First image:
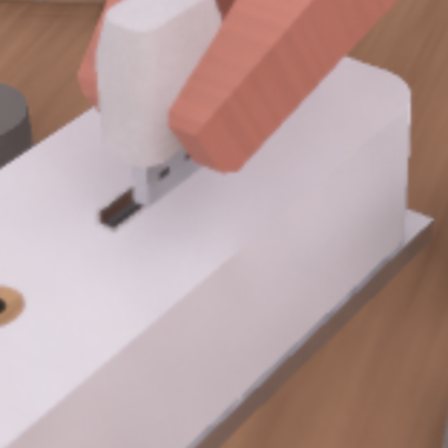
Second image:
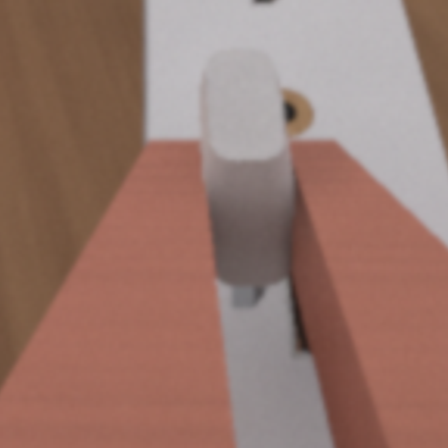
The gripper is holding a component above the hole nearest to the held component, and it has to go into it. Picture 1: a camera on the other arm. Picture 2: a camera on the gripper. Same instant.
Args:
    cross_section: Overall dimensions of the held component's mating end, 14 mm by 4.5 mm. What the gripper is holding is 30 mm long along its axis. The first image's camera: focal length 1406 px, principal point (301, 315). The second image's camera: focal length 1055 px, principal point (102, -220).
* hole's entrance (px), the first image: (131, 201)
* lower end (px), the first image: (166, 181)
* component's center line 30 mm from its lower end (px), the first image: (159, 3)
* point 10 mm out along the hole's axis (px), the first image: (126, 148)
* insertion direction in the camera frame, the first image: [0.01, 0.76, 0.65]
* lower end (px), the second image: (246, 257)
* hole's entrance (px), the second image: (308, 300)
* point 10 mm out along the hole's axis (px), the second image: (313, 254)
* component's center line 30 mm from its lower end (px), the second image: (243, 103)
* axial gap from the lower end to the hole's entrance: 0.78 cm
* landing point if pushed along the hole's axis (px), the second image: (243, 292)
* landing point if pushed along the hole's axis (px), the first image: (170, 222)
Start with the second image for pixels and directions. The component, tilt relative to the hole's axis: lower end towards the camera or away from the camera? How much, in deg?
away, 0.7 deg
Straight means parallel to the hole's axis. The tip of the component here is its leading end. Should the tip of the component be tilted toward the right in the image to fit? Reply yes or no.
no
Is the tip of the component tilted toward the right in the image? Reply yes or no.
yes
